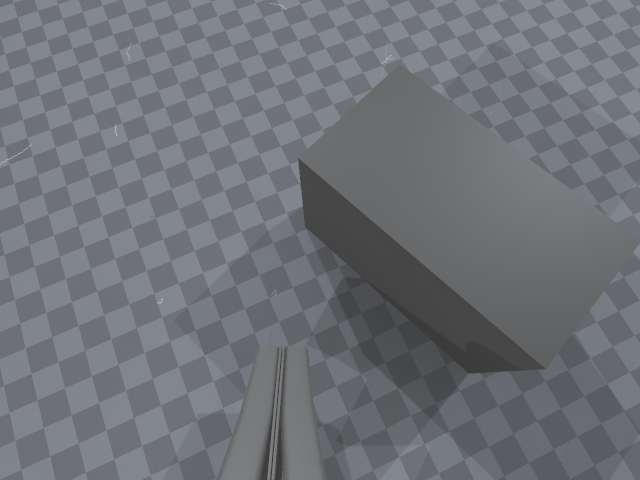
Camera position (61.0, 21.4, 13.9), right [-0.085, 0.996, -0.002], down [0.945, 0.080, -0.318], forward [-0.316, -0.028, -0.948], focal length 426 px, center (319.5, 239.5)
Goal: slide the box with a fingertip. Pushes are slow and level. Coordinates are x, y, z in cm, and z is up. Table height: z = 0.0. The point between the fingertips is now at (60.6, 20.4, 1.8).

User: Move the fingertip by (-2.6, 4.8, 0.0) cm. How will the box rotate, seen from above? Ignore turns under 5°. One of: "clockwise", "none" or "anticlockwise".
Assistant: anticlockwise
